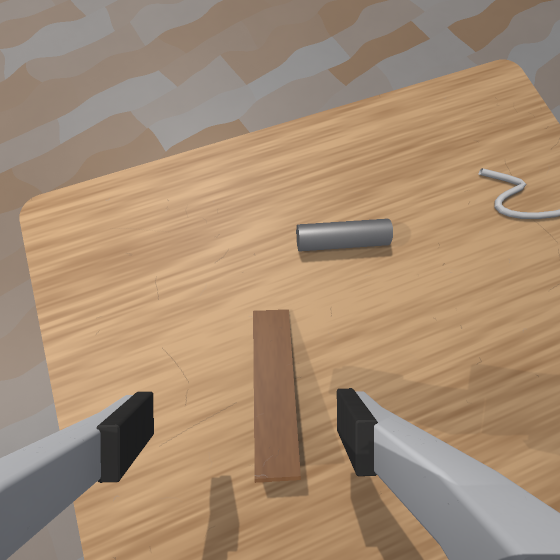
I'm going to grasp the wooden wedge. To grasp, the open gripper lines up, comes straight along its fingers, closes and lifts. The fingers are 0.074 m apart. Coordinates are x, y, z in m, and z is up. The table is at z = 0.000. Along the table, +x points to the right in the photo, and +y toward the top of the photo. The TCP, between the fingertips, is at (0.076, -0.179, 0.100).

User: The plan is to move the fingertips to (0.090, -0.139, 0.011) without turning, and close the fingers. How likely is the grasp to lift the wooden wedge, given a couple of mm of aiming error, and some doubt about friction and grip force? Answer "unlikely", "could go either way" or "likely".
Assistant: could go either way

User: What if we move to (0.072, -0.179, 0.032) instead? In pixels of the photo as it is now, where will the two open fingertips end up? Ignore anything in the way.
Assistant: (187, 395) and (308, 393)

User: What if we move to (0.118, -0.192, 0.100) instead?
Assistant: (258, 446) and (442, 442)
